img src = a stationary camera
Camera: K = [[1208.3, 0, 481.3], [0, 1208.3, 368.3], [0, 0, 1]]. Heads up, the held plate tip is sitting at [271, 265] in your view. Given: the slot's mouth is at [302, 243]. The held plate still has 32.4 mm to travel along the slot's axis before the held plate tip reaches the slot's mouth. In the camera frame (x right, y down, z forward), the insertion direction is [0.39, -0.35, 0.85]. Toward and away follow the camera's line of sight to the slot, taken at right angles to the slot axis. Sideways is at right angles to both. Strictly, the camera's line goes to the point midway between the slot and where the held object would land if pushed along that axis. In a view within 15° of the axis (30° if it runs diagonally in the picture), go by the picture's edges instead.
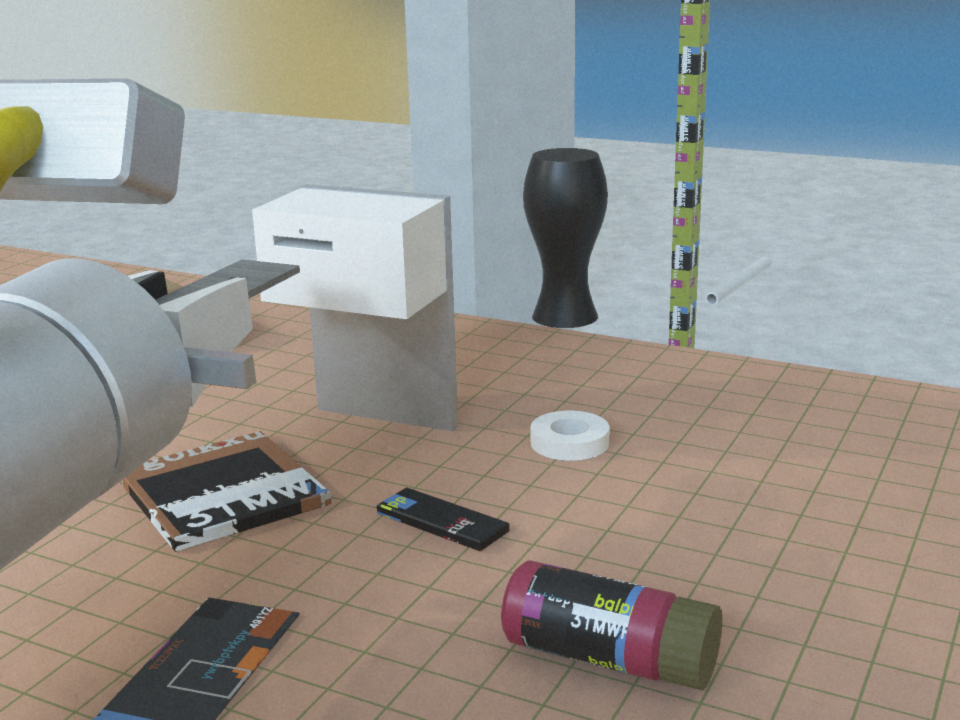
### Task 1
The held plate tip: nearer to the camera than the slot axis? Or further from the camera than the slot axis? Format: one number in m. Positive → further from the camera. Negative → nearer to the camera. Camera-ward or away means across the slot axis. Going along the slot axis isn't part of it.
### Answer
-0.0058

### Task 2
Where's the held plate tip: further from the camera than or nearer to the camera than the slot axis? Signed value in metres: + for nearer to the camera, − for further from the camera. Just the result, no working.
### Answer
0.0058

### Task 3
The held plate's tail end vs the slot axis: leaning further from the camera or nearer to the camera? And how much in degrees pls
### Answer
further, 2°

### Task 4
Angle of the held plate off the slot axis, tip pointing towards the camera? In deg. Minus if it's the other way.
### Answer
2

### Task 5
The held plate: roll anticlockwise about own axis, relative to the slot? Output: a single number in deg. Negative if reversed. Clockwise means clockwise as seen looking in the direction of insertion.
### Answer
1

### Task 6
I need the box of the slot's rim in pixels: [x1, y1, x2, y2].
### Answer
[272, 235, 332, 251]

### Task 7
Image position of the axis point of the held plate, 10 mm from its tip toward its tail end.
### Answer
[255, 273]

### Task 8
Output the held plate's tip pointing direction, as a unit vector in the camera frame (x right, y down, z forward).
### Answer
[0.42, -0.35, 0.84]

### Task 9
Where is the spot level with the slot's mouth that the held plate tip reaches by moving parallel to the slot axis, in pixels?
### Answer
[315, 242]

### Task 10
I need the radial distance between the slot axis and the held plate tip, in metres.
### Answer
0.0061 m
